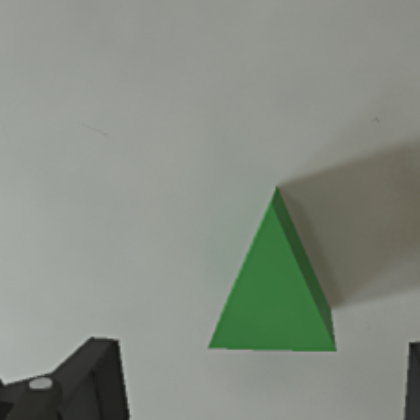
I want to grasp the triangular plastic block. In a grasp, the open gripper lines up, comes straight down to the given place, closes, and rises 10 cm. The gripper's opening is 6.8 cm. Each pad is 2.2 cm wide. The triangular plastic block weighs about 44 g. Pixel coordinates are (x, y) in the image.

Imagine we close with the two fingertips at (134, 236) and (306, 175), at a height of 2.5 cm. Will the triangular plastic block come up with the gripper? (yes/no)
yes
